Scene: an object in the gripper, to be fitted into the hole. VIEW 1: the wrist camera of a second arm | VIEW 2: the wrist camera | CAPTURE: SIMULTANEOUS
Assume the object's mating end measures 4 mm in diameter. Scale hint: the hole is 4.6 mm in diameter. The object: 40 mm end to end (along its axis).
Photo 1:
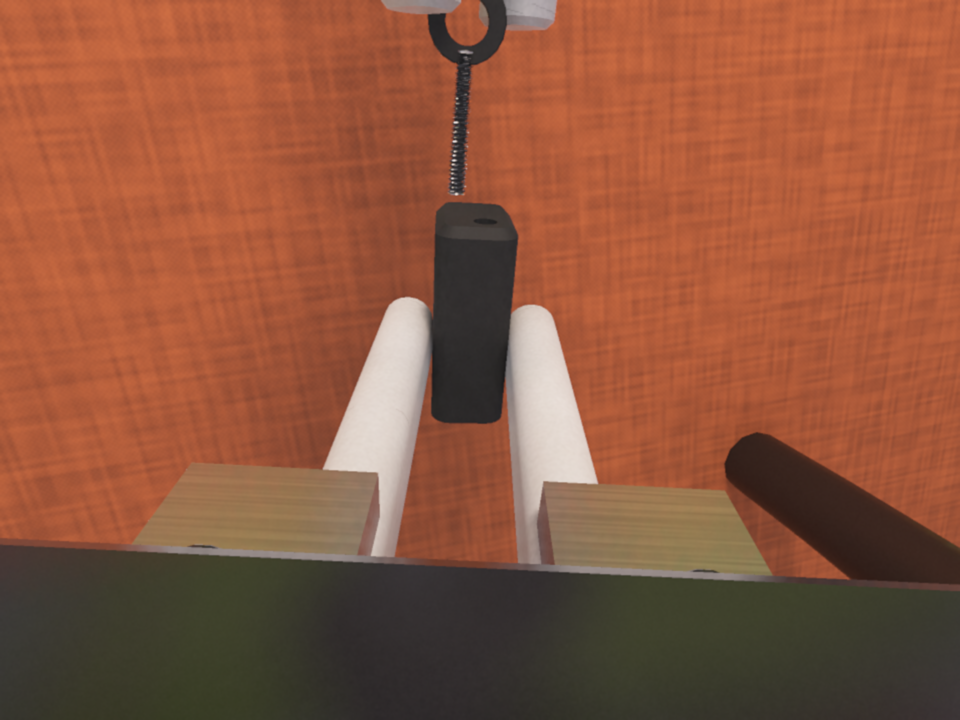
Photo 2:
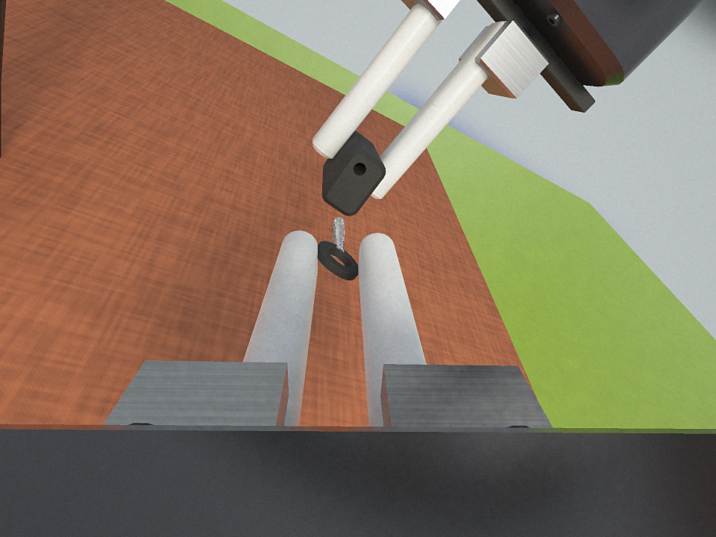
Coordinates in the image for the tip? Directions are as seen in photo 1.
(456, 194)

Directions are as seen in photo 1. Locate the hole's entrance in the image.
(485, 221)

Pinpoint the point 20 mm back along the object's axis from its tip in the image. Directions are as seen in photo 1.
(462, 92)

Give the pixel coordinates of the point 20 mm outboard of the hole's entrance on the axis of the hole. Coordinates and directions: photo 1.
(493, 103)

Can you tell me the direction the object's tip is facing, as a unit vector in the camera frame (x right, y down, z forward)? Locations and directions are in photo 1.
[-0.09, 0.89, 0.45]

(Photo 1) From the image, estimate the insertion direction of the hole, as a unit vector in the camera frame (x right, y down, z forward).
[-0.06, 0.88, 0.47]

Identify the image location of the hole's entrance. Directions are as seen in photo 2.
(359, 169)

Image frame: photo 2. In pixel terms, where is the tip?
(338, 221)

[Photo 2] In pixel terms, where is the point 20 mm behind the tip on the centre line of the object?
(338, 243)

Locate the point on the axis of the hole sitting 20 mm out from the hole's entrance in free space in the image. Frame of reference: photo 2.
(364, 184)

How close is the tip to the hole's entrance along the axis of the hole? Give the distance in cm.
0.07 cm

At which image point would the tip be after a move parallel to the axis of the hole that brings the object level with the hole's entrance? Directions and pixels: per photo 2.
(338, 221)

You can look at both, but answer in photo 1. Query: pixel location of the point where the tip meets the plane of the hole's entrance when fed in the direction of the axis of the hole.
(455, 197)

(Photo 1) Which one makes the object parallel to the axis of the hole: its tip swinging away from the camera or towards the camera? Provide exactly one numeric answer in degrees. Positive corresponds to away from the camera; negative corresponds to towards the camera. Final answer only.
+1.2

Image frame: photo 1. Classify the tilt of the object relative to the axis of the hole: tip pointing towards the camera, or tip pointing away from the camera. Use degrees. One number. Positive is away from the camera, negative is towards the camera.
-1.2

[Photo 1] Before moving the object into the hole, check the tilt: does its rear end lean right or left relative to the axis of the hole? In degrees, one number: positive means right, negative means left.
+1.5

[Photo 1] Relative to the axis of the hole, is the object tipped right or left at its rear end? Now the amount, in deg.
1.5° right

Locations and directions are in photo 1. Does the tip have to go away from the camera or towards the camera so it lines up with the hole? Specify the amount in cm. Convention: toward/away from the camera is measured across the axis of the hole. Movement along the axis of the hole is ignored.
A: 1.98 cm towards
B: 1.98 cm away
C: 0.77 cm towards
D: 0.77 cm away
A
